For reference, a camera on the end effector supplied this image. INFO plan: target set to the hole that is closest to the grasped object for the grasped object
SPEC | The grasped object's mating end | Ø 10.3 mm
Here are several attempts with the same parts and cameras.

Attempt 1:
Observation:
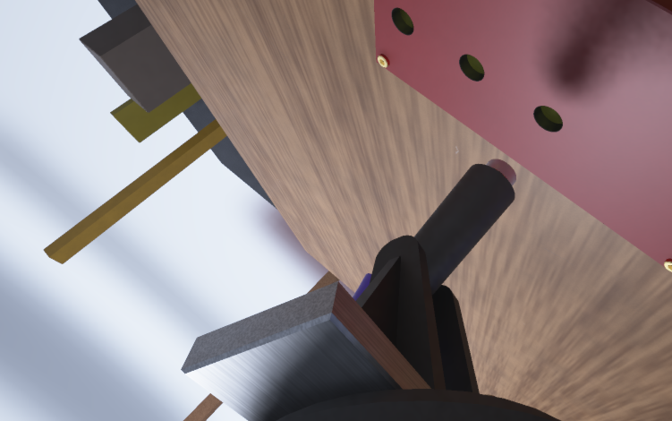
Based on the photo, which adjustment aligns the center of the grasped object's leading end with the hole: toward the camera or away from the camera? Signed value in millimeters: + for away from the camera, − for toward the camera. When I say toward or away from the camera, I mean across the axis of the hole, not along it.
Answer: 0.0

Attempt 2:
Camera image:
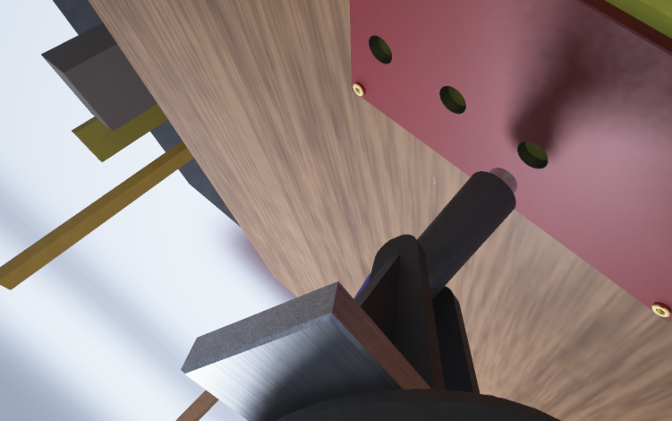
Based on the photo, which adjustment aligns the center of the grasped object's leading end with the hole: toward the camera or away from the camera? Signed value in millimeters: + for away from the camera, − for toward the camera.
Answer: -5.2
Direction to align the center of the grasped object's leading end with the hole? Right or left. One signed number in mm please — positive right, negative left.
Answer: +1.9

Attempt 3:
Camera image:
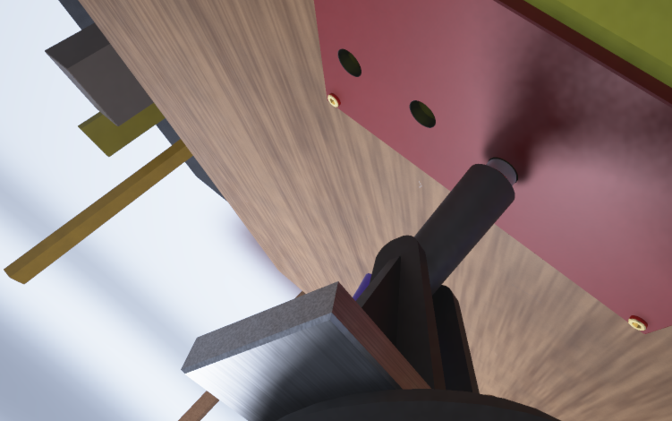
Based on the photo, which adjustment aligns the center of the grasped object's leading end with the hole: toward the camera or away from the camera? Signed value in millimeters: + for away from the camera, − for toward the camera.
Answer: 0.0
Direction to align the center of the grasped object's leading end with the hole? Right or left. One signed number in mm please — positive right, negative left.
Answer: 0.0

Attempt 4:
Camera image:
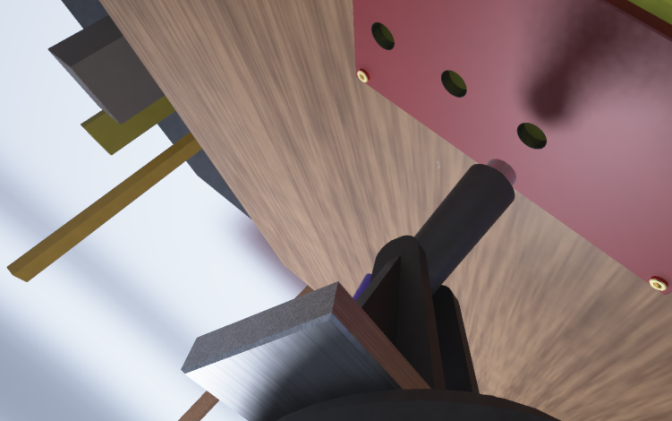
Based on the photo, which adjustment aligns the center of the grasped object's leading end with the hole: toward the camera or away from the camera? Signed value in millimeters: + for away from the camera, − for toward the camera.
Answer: 0.0
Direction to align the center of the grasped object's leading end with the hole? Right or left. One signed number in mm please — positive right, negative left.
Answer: 0.0

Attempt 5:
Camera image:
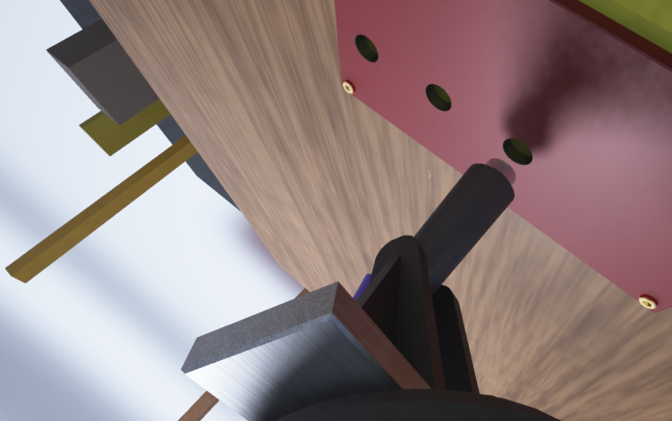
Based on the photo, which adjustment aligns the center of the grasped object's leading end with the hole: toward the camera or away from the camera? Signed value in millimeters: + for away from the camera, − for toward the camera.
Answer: 0.0
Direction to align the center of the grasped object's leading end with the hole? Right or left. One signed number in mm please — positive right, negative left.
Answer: 0.0
